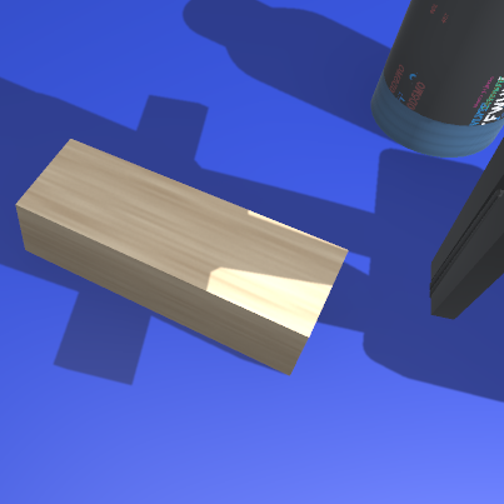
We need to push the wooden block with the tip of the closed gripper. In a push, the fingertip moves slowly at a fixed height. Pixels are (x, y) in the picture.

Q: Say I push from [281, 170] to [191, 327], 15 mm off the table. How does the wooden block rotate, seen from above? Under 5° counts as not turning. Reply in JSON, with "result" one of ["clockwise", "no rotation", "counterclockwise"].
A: {"result": "clockwise"}
